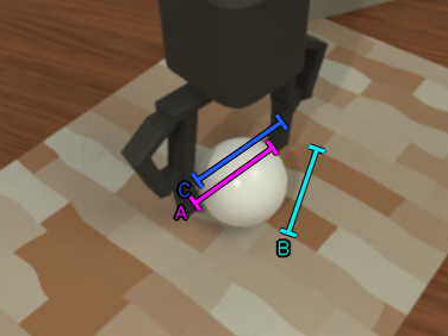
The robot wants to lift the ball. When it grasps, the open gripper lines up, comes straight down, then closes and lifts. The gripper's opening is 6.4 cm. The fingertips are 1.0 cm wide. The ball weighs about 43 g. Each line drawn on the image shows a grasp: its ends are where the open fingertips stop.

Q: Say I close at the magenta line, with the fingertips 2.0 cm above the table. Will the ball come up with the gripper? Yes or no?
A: Yes
